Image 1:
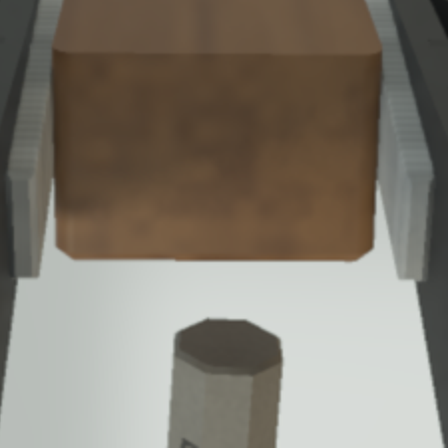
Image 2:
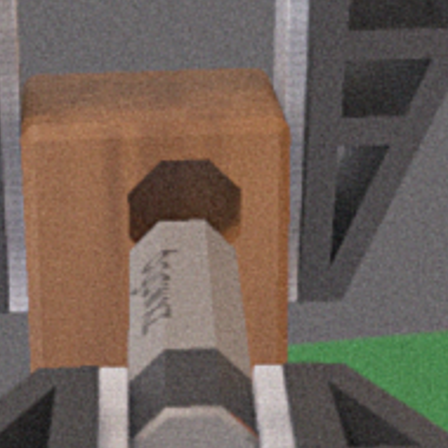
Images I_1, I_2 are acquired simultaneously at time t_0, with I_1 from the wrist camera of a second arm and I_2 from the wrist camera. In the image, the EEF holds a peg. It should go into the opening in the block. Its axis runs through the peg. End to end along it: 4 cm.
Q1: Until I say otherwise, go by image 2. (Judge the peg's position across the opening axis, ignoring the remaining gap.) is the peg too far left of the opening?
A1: yes
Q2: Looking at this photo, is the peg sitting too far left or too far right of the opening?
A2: It's sitting too far left.
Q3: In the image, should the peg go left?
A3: No
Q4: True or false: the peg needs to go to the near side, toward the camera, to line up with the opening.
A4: True
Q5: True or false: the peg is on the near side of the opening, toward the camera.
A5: False
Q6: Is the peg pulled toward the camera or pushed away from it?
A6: pushed
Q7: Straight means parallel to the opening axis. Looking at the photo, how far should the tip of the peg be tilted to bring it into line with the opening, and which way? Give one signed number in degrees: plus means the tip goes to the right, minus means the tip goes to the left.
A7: -3°
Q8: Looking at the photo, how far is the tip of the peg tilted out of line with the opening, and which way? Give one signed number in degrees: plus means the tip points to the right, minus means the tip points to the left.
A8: 3°
